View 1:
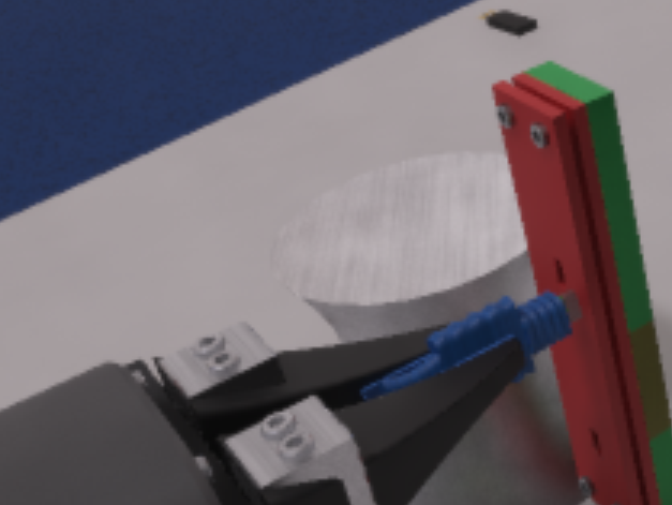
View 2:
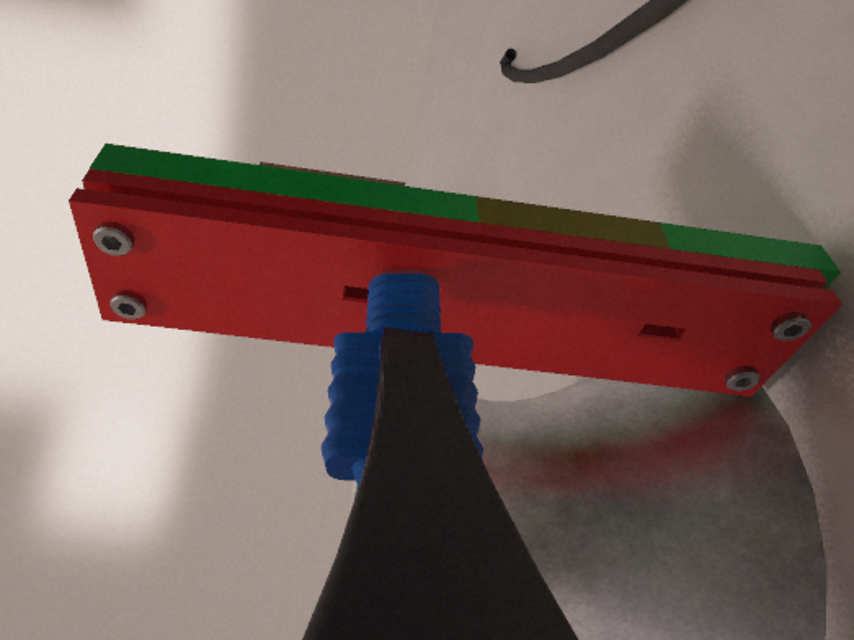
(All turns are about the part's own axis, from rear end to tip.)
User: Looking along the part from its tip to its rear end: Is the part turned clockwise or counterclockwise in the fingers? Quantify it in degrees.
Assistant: clockwise, 9.4°
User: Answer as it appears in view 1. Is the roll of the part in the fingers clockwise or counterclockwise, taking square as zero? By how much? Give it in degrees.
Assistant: counterclockwise, 9.4°
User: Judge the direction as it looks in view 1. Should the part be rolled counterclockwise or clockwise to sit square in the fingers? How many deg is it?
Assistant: clockwise, 9.4°
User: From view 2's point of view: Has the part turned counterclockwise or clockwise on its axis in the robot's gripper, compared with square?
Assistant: counterclockwise
